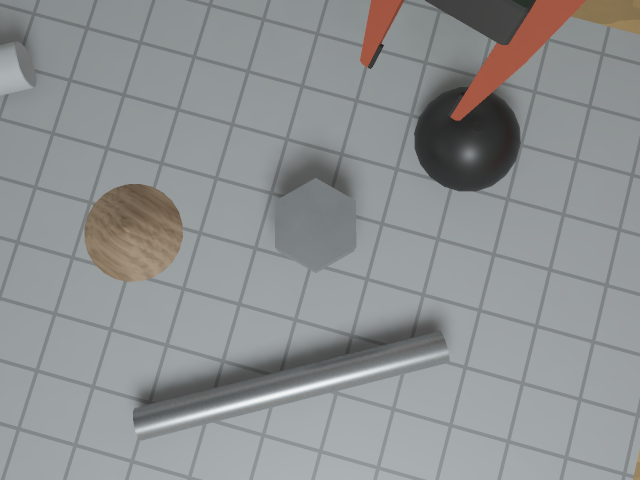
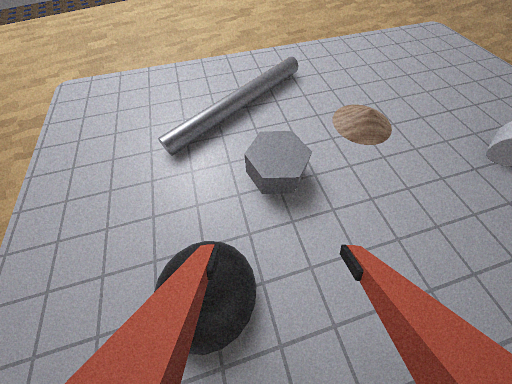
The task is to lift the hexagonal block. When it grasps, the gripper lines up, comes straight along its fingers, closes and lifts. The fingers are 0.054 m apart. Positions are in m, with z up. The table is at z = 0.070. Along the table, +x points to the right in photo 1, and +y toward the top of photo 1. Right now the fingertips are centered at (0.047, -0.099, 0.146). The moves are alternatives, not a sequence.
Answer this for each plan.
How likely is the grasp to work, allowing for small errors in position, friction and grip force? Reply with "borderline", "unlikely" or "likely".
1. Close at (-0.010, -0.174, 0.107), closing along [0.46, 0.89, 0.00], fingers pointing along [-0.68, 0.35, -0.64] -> unlikely
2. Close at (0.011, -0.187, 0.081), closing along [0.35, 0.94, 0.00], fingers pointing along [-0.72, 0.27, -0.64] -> unlikely
